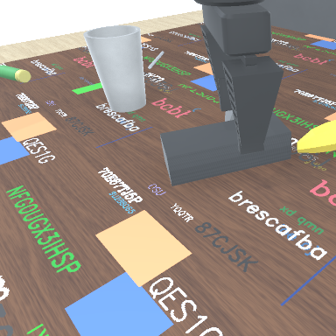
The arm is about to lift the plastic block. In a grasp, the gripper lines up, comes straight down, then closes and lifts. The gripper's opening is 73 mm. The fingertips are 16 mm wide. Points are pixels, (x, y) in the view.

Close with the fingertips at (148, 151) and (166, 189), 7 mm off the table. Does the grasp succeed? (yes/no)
no
